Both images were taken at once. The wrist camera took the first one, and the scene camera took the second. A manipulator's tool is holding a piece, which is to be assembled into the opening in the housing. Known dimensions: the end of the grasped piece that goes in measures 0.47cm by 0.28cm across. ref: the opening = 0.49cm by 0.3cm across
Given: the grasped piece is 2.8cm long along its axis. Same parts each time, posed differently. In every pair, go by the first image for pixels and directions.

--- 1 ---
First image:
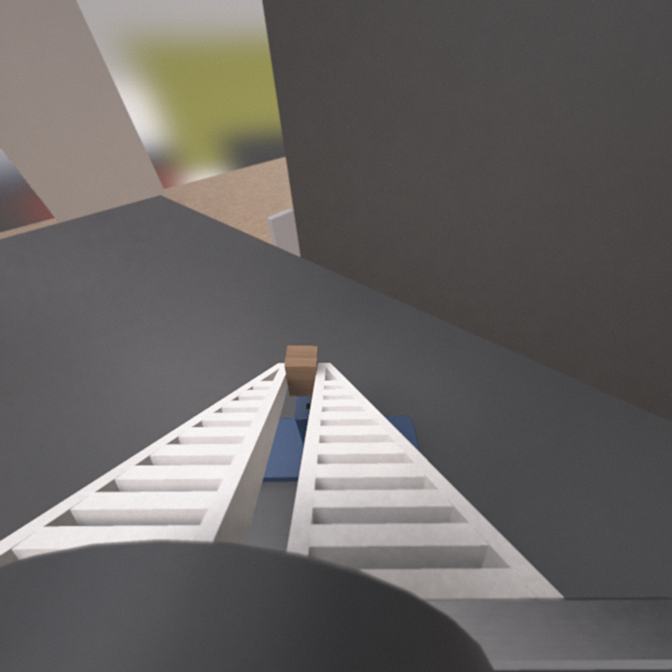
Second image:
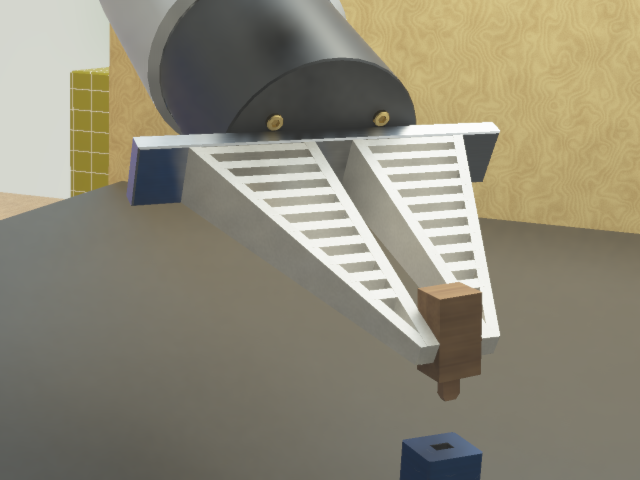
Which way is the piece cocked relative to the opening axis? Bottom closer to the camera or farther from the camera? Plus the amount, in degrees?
1° farther
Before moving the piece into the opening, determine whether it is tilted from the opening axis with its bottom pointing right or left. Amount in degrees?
4° left
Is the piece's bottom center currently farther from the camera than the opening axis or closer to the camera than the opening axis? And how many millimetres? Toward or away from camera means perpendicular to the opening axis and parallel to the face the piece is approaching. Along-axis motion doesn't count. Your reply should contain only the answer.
1 mm closer
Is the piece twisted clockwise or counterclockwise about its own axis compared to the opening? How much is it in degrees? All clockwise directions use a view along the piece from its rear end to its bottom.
0°

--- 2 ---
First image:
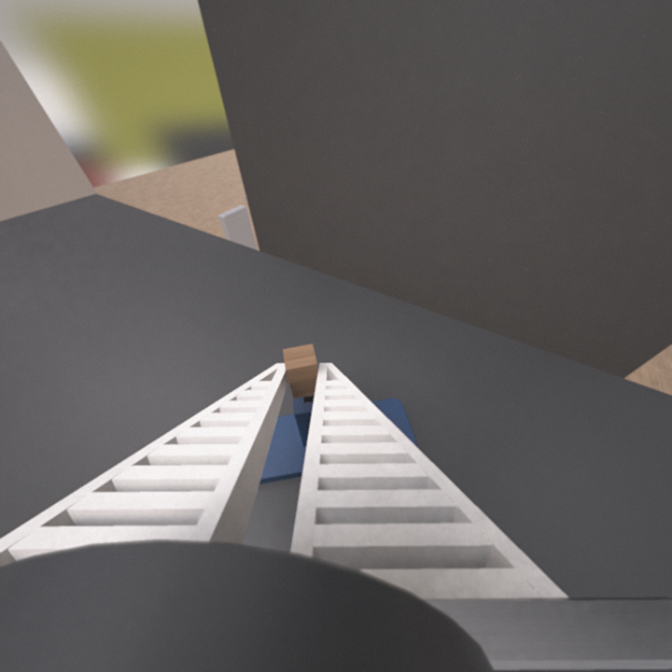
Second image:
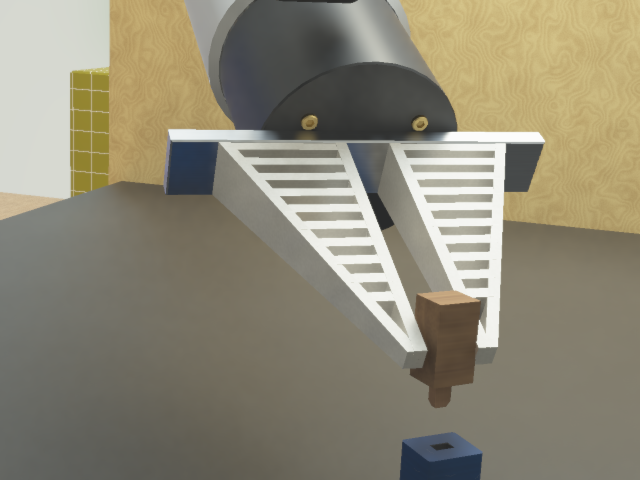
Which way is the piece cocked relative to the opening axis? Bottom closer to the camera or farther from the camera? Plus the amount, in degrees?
0°
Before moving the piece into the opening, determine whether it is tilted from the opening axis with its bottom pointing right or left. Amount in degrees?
1° right
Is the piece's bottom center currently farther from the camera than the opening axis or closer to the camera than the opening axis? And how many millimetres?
3 mm closer
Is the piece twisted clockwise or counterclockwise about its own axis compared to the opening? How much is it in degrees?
3° counterclockwise

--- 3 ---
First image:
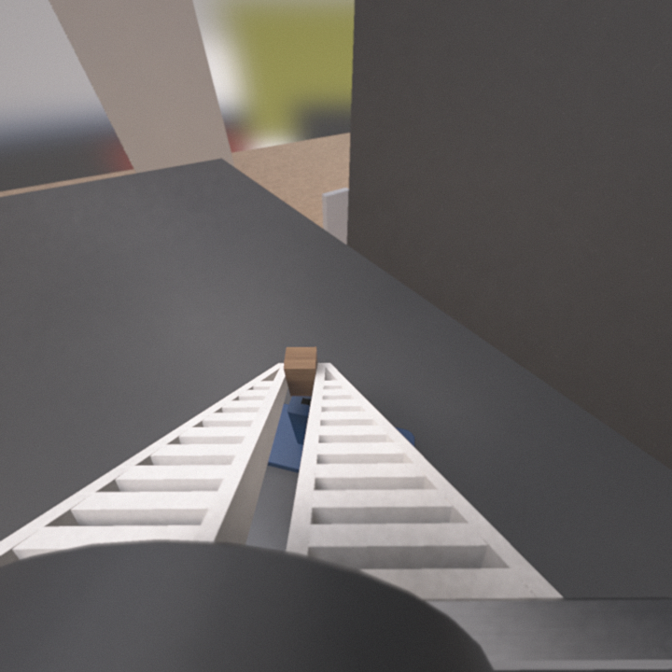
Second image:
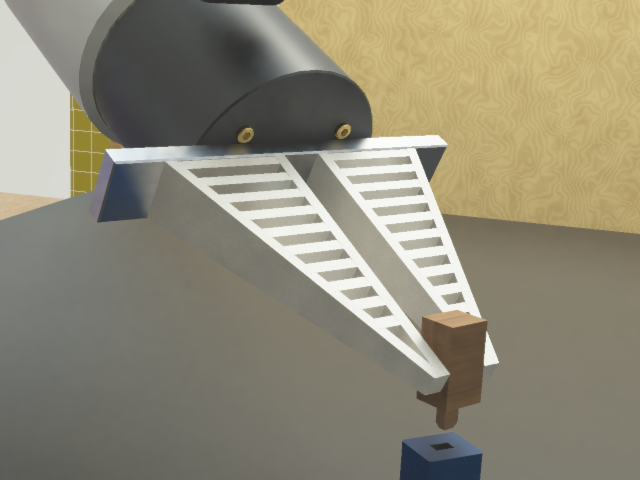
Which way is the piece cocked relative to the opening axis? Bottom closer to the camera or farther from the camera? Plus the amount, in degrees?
0°
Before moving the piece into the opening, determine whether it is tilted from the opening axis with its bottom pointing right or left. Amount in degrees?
0°
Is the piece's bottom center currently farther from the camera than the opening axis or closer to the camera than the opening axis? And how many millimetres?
1 mm farther
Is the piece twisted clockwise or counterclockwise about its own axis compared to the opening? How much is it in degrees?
13° counterclockwise

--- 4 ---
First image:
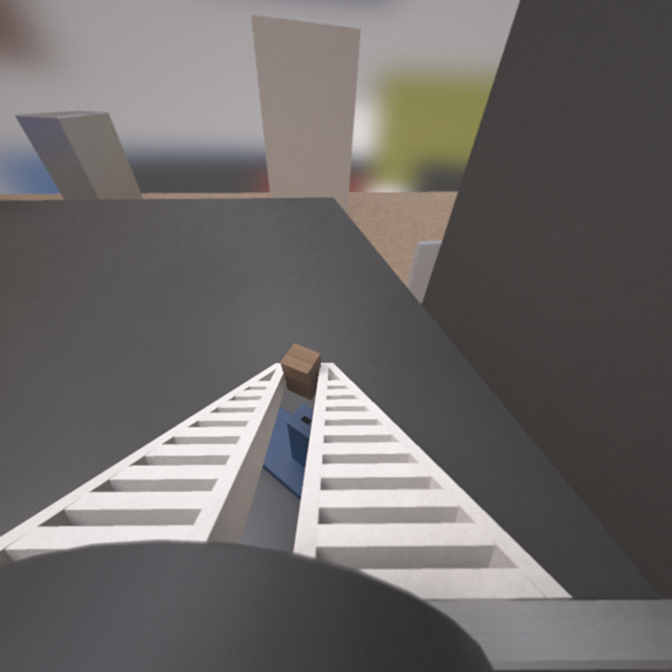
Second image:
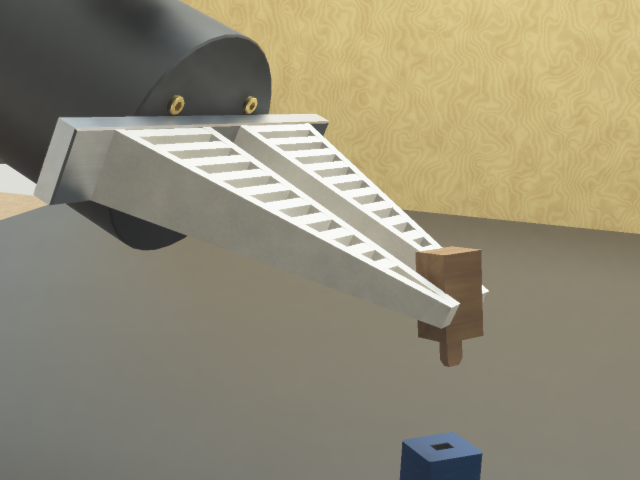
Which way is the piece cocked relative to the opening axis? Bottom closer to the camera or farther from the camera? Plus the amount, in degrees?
7° farther
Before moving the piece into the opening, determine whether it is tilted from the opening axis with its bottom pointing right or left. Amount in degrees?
4° right
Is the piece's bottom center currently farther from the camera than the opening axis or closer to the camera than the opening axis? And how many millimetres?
1 mm farther
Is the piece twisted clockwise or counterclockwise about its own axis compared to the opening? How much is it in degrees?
10° counterclockwise
